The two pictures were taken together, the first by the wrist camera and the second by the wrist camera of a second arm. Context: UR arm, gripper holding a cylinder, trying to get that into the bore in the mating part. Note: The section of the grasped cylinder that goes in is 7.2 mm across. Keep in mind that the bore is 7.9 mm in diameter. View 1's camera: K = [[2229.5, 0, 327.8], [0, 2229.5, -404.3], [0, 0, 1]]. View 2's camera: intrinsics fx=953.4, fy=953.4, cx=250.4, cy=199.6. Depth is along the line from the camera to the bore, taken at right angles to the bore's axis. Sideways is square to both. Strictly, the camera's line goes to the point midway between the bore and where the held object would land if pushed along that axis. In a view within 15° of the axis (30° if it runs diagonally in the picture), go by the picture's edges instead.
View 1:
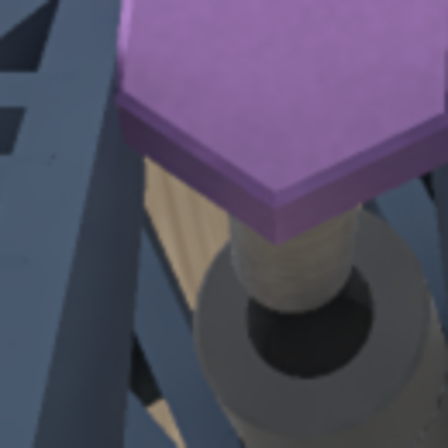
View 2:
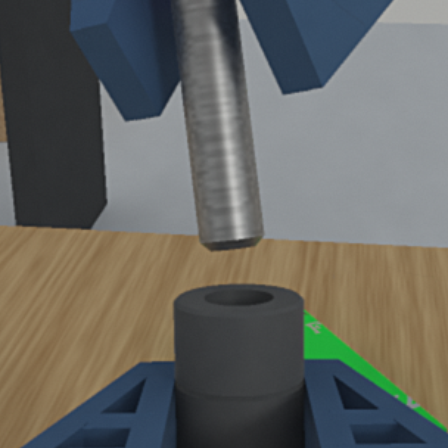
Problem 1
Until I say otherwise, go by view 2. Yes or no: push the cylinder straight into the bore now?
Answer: No. Swing the cylinder's tail end 6 deg right and 9 deg to the near side, pivoting on its tip. Shift the cylinder 0.1 cm right and 0.1 cm to the far side. Then slide it straight in.
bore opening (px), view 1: (309,313)
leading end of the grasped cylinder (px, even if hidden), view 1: (293,255)
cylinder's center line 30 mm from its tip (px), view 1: (290,74)
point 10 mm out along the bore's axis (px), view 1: (282,252)
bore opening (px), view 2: (238,297)
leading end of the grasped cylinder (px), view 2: (233,248)
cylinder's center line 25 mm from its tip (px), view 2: (206,24)
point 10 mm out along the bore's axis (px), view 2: (237,209)
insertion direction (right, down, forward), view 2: [0.01, 0.99, 0.13]
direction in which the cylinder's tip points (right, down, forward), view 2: [0.12, 0.99, -0.01]
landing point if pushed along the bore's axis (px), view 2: (233,300)
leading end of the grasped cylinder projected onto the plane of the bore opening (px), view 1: (308,290)
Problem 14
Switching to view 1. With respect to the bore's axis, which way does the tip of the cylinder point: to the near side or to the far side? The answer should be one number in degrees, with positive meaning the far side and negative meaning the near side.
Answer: 8
